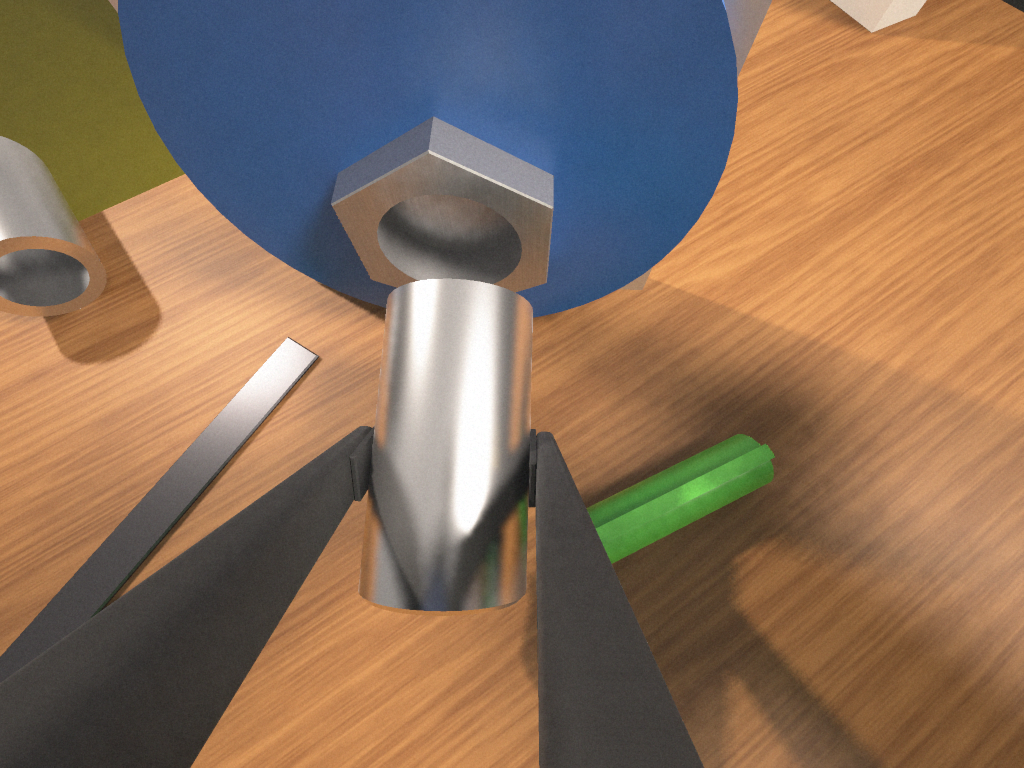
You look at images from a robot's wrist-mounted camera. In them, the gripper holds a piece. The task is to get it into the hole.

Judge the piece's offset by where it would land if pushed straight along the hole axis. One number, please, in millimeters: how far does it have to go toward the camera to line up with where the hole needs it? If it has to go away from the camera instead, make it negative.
+1.8 mm
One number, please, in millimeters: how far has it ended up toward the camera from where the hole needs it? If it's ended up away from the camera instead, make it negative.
-1.8 mm
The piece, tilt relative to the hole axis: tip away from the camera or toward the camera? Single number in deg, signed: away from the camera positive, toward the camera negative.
-9
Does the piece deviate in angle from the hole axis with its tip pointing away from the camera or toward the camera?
Toward
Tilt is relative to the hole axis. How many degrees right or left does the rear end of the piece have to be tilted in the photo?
2° left.
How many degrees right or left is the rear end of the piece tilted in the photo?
2° right.
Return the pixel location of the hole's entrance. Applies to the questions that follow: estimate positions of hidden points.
(450, 248)
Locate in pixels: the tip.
(461, 310)
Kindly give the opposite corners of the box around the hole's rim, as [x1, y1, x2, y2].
[377, 195, 521, 289]
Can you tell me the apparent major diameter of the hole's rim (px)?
146 px
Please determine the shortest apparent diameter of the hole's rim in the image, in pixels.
92 px
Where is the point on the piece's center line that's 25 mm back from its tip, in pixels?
(455, 402)
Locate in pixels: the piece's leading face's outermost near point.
(466, 279)
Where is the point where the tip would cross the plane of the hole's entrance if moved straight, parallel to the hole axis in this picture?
(466, 255)
